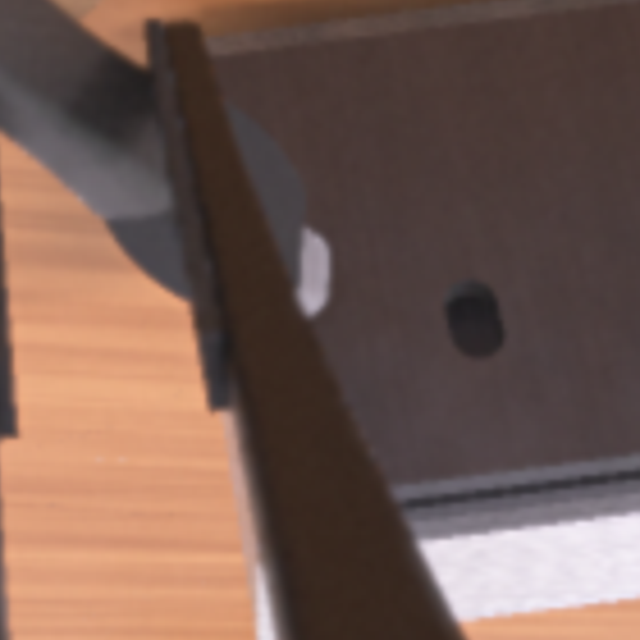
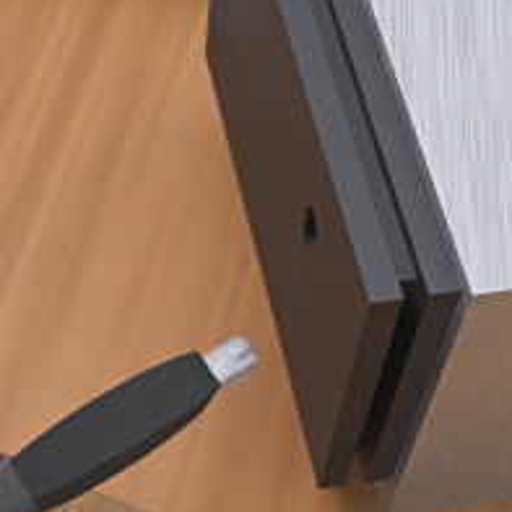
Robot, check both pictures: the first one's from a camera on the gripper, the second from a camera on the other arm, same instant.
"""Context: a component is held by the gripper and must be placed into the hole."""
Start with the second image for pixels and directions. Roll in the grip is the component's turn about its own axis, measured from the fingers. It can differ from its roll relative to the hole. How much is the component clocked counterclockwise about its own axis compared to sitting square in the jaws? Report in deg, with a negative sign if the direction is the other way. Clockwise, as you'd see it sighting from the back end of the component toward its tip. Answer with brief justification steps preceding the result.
Across its tip, its midline runs from [232, 341] to [254, 371]
Square in the fingers, that would run from [232, 343] to [254, 369]
So it's rolled about 14° clockwise
=> -14
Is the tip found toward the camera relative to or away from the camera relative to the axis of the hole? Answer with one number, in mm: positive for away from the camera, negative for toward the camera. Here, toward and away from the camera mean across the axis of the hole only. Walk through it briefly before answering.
The second image: tip at [243, 356], hole at [310, 232]
The first image: tip at [305, 277], hole at [474, 318]
Let g be the gap along the axis, d the offset away from the second image's camera, and s the offset downward in the second image
s ≈ 13.5 mm
In the second image it looks 9.3 mm out along the axis: 0.97 g + 0.22 d - 0.01 s = 9.3
In the first image it looks 0.3 mm out along the axis: 0.42 g + 0.89 d + 0.16 s = 0.3
Solving: g = 11.4 mm, d = -7.5 mm
=> -7.5
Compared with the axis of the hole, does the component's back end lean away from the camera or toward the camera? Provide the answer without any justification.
Toward
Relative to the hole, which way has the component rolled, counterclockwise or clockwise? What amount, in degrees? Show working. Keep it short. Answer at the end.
Across its tip, its midline runs from [232, 341] to [254, 371]
Matched to the hole, that would run from [232, 343] to [254, 369]
So it's rolled about 14° clockwise
=> Clockwise, 14 degrees
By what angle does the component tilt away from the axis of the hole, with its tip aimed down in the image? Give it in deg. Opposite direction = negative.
-20
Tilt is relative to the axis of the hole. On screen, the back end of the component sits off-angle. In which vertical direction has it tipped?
Down
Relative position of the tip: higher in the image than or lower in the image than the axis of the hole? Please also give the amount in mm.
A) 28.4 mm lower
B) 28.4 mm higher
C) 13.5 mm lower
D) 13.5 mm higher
C
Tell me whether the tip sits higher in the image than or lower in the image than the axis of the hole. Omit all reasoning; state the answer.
Lower
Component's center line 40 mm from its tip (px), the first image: [83, 109]
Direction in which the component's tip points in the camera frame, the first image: [0.48, 0.40, 0.78]
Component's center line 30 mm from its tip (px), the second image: [27, 485]
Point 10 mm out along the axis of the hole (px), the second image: [228, 243]
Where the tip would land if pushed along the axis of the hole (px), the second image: [339, 342]
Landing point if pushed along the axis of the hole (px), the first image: [303, 330]
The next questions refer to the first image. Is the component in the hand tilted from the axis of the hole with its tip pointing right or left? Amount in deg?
Right, 24 degrees
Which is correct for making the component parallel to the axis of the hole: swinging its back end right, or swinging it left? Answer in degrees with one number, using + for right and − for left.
24
